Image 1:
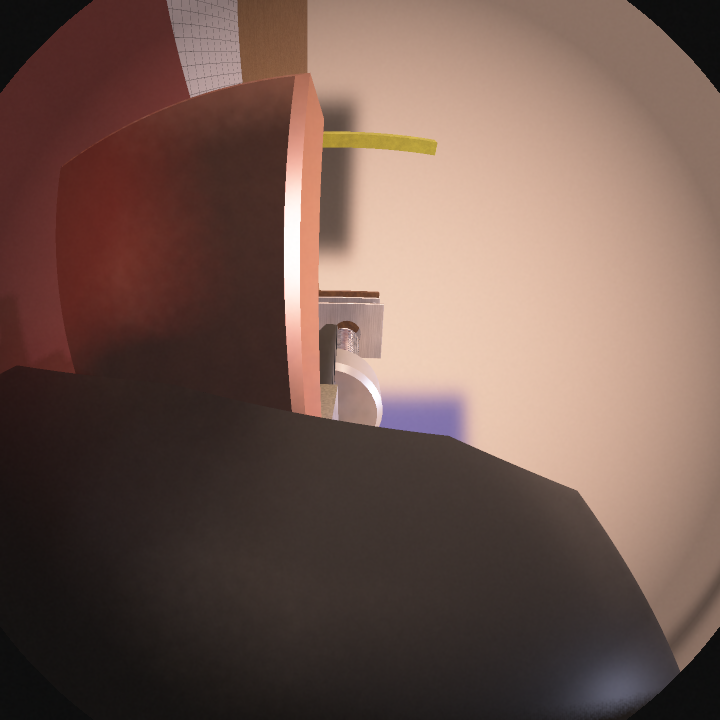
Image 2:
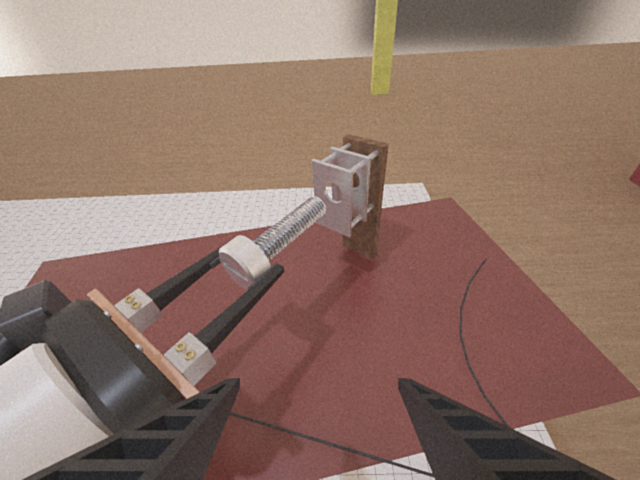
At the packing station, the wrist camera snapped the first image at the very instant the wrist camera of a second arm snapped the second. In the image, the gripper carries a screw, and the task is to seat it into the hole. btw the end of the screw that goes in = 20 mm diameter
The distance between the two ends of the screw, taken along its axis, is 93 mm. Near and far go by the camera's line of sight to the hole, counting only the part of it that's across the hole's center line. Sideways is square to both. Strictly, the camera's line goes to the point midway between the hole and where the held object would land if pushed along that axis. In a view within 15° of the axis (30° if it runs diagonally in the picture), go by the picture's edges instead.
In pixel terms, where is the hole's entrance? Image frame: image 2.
(333, 193)
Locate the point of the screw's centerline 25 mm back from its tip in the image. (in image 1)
(341, 353)
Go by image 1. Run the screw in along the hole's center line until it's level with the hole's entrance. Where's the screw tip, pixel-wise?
(344, 333)
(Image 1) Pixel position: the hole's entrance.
(346, 334)
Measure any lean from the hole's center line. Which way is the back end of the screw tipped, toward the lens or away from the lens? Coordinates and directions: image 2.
Away from the lens
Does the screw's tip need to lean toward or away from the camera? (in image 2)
It needs to lean away from the camera.
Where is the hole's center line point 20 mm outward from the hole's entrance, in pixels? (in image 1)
(346, 342)
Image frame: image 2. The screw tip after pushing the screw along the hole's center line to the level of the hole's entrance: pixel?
(332, 194)
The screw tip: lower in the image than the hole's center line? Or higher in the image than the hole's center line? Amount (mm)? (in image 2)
0.3 mm lower
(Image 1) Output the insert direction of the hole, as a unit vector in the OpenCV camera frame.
[-0.03, -0.36, 0.93]
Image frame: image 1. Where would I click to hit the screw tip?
(344, 341)
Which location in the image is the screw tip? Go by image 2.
(317, 205)
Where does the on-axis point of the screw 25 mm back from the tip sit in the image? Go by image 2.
(298, 220)
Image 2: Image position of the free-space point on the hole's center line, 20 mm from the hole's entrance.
(319, 203)
